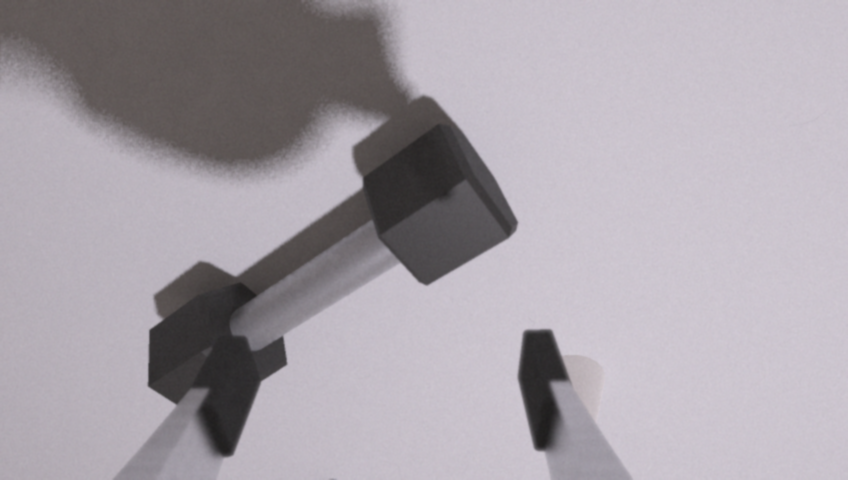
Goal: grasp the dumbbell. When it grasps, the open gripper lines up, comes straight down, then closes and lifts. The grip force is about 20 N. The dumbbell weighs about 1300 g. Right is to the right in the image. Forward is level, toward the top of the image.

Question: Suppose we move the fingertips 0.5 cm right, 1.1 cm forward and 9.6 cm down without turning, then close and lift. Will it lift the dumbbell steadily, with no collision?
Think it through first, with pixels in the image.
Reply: Open fingertips: [336, 162] and [490, 159]
Their height above the table: 3.1 cm
Way in: clear.
The fingers overlap it by 2.2 cm from their tips.
They meet a corner or a slope.
That's too steep for friction to hold.
Answer: No

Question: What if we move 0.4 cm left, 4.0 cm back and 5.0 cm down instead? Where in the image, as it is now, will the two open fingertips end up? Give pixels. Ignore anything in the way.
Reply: [306, 334] and [470, 331]

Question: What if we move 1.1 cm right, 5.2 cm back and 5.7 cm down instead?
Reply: [352, 344] and [505, 341]

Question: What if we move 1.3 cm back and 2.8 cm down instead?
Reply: [292, 320] and [497, 316]

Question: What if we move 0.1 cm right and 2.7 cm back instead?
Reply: [278, 431] and [511, 427]
